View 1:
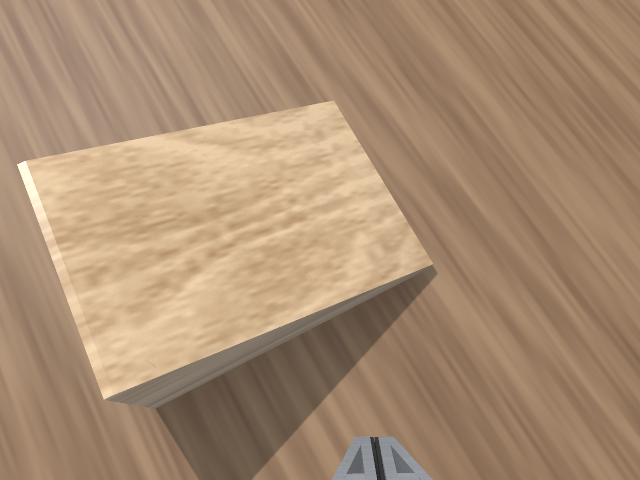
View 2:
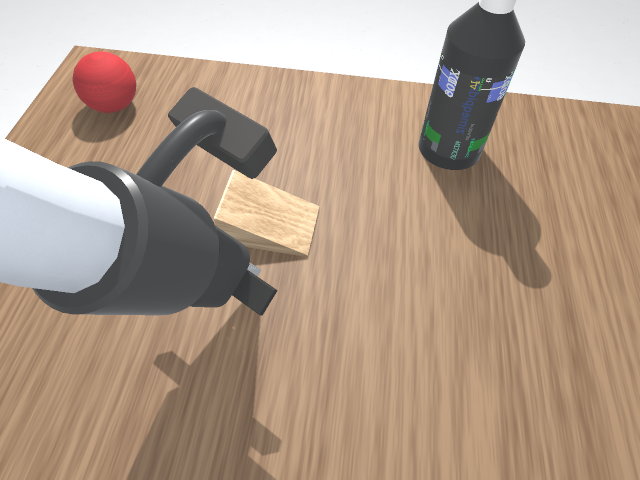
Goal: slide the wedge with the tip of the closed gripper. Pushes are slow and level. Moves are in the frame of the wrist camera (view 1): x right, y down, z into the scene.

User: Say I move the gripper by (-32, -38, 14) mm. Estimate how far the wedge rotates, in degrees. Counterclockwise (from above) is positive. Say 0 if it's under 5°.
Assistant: 0
